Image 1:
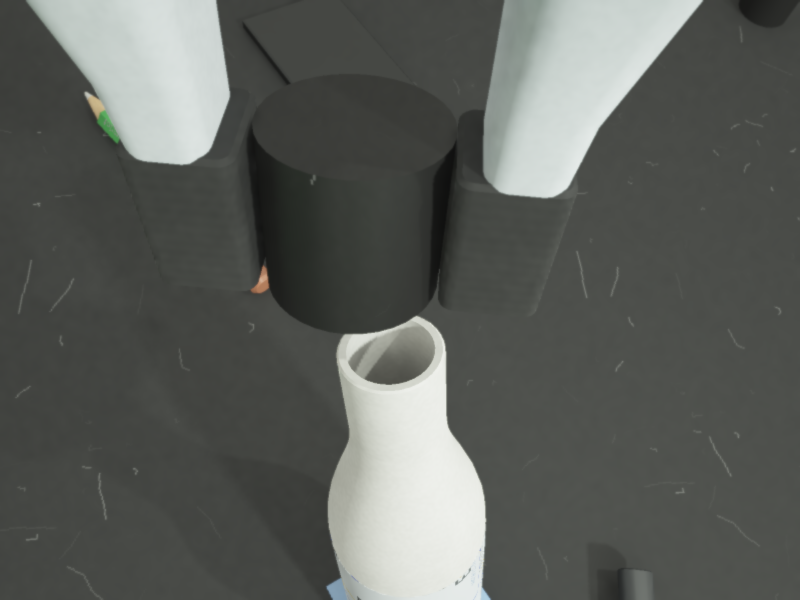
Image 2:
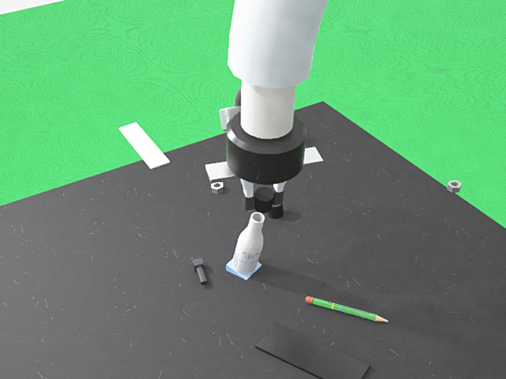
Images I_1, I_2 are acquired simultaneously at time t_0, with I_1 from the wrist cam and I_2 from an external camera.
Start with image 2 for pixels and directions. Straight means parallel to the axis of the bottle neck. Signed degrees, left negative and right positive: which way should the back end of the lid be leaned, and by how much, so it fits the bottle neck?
+5.5°
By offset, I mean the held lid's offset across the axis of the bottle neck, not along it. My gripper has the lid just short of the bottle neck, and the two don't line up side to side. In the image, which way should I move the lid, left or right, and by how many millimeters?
Left, 2 mm
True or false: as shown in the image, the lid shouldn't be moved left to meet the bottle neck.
False
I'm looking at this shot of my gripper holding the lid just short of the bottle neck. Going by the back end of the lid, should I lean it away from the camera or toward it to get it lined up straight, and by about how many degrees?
Away from the camera, 3.8°
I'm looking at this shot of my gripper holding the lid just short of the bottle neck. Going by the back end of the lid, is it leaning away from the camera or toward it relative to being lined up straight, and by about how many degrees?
Toward the camera, 3.8°
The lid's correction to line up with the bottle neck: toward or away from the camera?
Toward
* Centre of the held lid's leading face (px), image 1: [353, 274]
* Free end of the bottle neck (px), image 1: [390, 349]
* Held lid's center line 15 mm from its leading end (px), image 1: [355, 166]
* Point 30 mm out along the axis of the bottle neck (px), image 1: [372, 162]
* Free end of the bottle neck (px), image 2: [257, 217]
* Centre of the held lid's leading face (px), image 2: [262, 206]
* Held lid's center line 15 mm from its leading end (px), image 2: [264, 197]
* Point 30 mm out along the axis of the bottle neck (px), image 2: [263, 199]
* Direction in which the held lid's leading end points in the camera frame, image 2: [-0.08, 0.65, 0.75]
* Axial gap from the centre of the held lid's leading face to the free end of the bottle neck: 16 mm
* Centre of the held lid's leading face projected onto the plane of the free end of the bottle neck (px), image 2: [260, 215]
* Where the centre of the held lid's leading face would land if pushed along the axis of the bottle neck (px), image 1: [365, 361]
